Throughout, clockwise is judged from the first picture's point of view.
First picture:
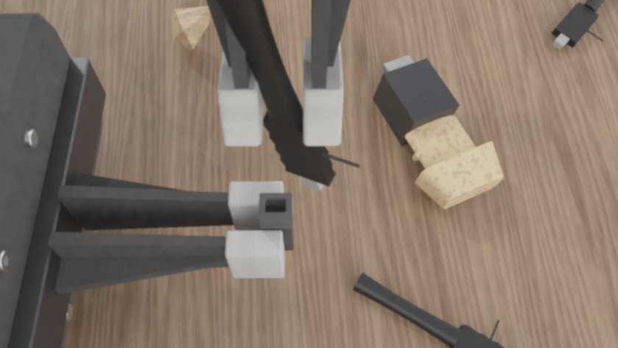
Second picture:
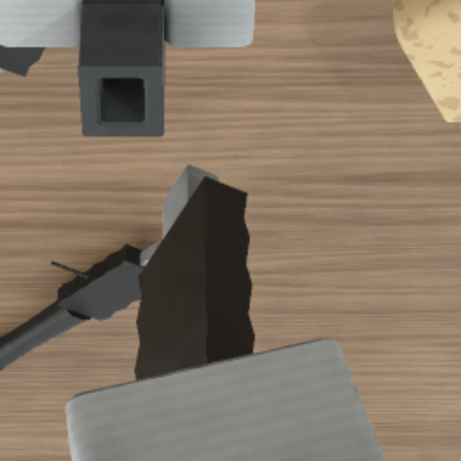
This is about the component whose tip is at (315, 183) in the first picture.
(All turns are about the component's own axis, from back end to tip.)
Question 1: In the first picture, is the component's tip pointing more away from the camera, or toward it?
Away

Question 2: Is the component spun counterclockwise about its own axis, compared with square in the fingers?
No

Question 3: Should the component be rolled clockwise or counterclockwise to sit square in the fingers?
Counterclockwise
